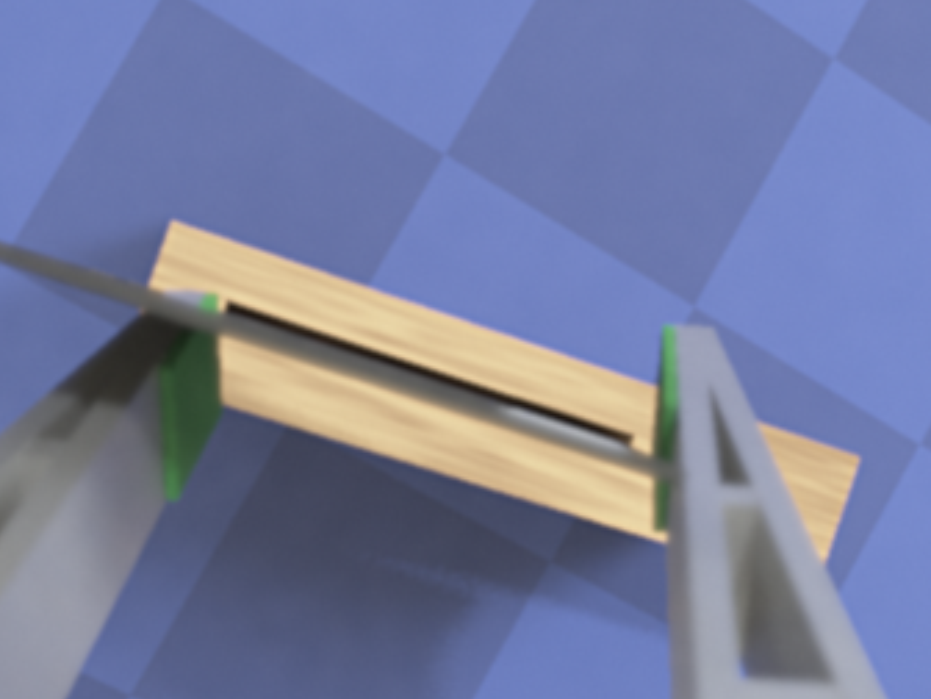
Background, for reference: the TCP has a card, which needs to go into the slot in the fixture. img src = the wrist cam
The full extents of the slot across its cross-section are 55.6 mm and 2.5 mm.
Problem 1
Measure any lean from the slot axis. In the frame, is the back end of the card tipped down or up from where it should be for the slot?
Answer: up

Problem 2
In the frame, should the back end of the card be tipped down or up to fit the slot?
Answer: down

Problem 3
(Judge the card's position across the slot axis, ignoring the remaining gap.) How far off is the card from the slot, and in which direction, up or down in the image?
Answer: 3.4 mm up

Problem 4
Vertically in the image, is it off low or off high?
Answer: High

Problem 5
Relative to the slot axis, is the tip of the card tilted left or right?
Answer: Right

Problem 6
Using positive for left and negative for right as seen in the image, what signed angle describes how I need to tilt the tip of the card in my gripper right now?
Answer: 14°

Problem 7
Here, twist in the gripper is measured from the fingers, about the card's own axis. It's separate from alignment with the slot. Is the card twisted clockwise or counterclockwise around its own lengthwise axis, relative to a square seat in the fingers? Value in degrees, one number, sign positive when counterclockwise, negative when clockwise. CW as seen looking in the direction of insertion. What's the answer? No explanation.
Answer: -14
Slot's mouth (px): (435, 379)
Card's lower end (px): (399, 374)
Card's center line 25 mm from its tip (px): (369, 366)
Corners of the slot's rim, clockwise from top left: (227, 299), (635, 435), (629, 453), (220, 318)
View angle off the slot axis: 10 deg
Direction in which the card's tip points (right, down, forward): [-0.04, 0.05, 1.00]

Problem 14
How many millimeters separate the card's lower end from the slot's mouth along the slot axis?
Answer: Can't tell exactly when looking along the axis: probably 25 to 47 mm. A side view would help.
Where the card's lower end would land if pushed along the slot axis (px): (369, 353)
